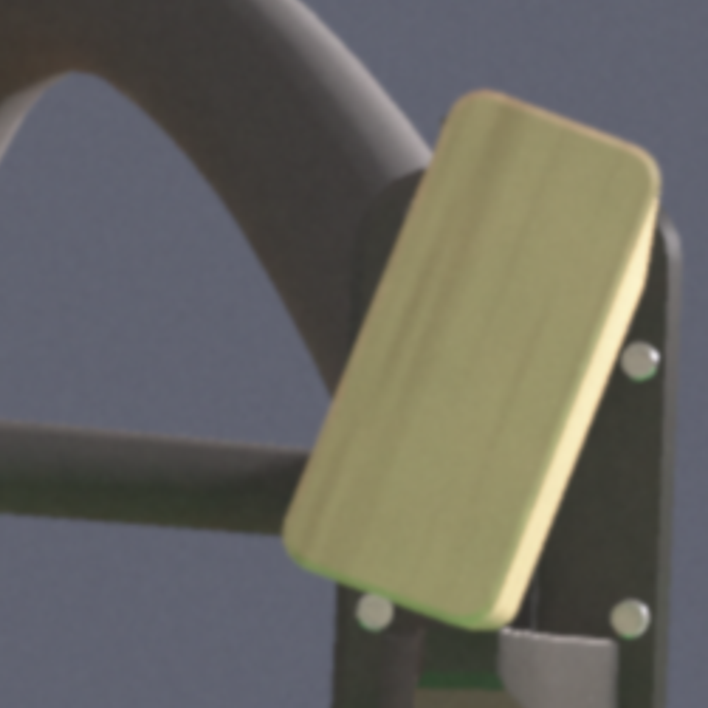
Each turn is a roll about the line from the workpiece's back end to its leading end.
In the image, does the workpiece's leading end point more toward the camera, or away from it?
Toward
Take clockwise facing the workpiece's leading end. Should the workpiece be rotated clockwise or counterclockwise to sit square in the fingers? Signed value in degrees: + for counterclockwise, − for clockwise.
19
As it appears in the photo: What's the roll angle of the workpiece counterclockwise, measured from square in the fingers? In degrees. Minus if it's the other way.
-19
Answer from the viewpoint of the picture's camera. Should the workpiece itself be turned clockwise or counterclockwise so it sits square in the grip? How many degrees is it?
Counterclockwise, 19°
